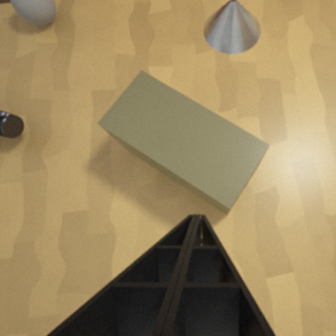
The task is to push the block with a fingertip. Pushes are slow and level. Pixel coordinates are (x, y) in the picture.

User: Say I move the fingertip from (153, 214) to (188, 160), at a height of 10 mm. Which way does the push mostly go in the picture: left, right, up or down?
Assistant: up

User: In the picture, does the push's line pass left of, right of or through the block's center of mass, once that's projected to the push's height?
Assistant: Through it

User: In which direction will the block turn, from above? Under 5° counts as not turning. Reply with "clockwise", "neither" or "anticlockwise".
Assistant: neither
